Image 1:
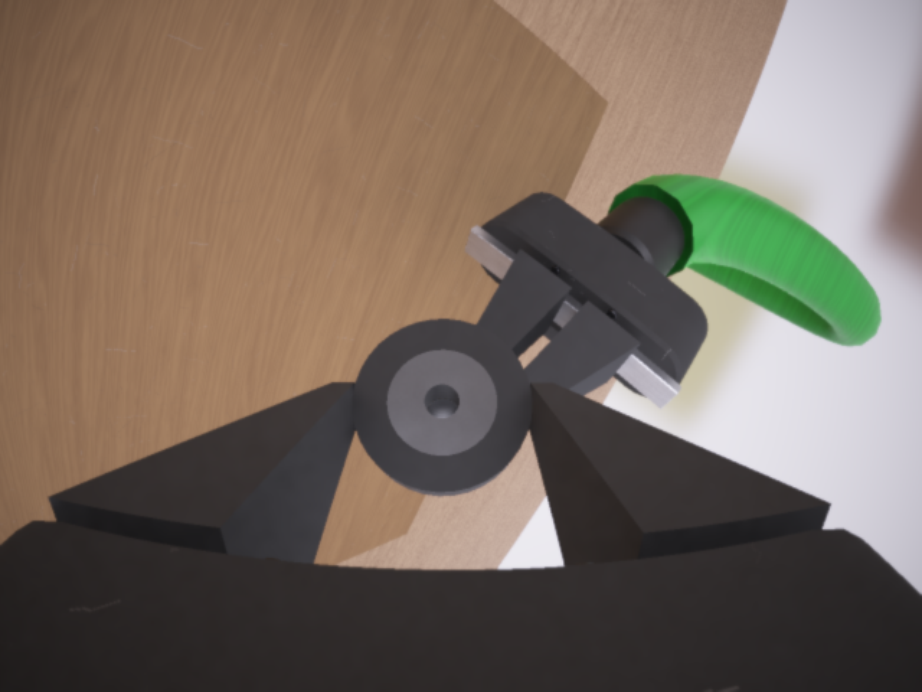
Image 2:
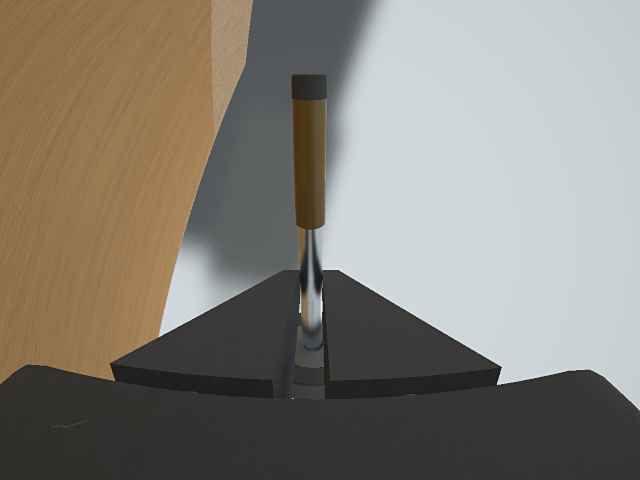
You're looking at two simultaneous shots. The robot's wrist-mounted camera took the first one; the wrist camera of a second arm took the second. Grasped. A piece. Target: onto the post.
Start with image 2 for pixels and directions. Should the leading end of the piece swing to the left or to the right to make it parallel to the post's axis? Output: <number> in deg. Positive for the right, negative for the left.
+0.1
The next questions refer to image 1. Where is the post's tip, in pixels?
[442, 413]
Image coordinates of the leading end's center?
[442, 413]
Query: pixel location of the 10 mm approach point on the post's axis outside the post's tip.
[441, 404]
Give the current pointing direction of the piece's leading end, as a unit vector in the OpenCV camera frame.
[-0.01, 0.38, 0.93]
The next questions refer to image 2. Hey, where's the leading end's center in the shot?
[313, 344]
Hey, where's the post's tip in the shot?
[311, 341]
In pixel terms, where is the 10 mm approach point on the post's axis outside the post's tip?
[312, 354]
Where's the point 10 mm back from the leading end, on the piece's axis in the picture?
[313, 357]
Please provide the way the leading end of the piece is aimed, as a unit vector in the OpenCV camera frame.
[0.00, -0.86, -0.51]
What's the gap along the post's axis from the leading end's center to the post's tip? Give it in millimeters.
3.0 mm
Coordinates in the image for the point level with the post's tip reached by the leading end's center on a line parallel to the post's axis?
[313, 340]
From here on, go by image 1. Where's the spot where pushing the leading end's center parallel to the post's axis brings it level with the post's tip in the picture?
[442, 416]
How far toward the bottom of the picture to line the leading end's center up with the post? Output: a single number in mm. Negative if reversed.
-0.9
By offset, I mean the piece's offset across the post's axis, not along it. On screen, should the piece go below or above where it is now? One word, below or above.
above
